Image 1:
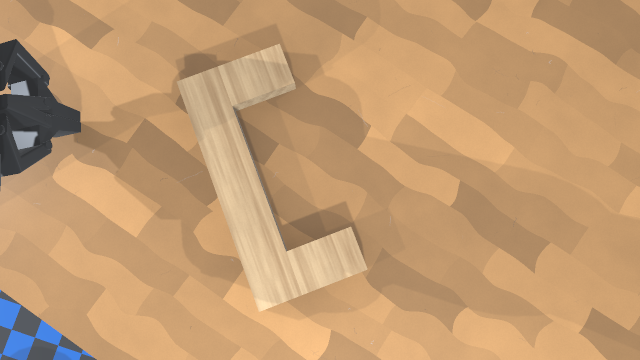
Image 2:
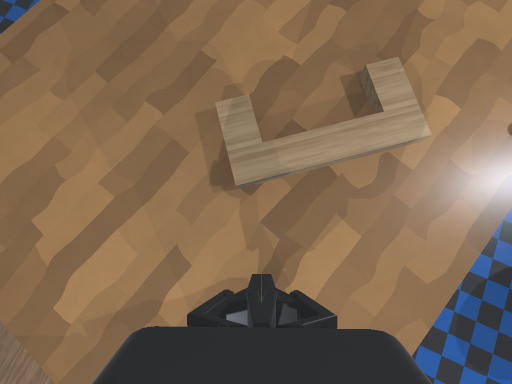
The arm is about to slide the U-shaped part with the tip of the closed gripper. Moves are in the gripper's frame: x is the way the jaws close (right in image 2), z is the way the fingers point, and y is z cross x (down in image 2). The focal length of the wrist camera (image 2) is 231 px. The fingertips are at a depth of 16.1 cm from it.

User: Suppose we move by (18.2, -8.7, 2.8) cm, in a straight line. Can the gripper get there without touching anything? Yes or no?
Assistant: Yes

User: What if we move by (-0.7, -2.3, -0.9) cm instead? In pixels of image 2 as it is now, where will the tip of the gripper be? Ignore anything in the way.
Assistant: (251, 262)

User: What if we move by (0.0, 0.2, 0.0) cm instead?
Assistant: (261, 290)

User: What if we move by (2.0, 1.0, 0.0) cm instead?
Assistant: (289, 300)

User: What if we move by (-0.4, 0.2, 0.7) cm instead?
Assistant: (255, 284)

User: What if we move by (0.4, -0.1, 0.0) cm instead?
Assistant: (266, 285)
